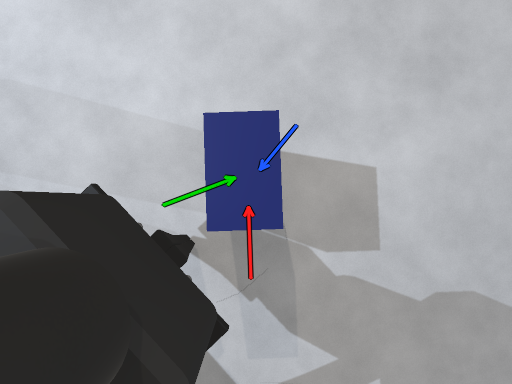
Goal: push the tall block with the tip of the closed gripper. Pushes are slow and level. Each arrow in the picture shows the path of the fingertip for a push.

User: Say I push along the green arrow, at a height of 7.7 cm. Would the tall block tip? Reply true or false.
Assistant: true
